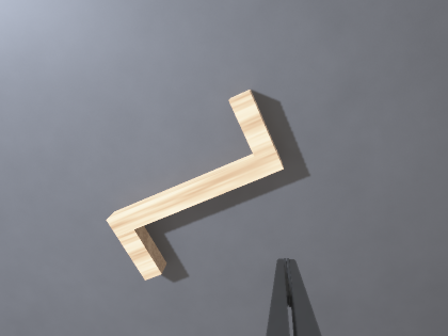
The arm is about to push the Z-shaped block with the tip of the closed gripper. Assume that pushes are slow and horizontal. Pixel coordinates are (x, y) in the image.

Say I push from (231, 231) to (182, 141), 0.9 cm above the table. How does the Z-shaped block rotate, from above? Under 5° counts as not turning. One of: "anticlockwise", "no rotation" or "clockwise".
anticlockwise
